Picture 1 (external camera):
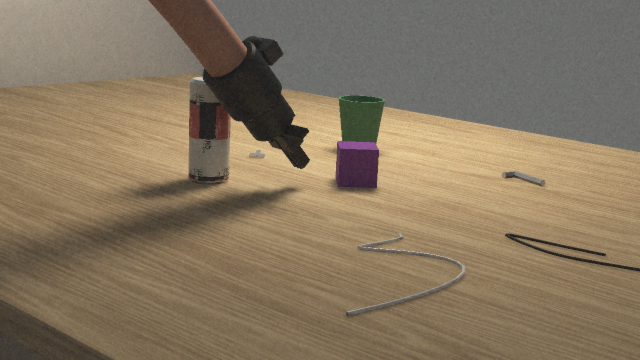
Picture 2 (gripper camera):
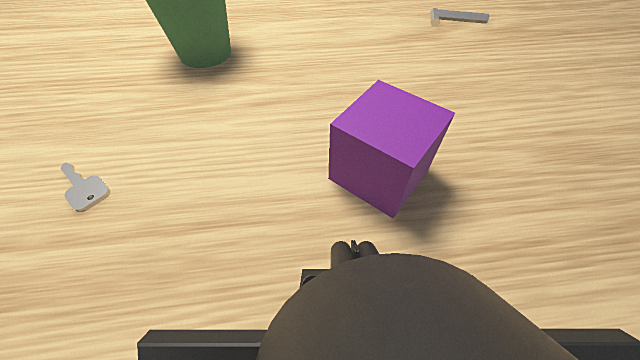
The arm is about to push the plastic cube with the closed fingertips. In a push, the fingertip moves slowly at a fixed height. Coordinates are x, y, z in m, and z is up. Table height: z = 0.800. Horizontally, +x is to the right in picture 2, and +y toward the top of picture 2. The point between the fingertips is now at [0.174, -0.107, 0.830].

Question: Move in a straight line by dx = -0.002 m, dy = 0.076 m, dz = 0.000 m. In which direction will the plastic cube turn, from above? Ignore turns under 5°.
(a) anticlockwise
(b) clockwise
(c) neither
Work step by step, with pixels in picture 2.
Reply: The push goes from [353, 259] to [341, 141].
In picture 2, it goes mostly up.
The center of mass is at [385, 148]. Projected to the push's height, it's at [386, 144].
The push's line passes left of the center of mass.
Pushing up, left of the center of mass, turns it clockwise.
Answer: b

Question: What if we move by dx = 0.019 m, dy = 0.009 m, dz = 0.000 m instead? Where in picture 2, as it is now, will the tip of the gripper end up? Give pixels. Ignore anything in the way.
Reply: [390, 240]

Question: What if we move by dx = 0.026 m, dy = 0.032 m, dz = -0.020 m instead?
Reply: [389, 220]
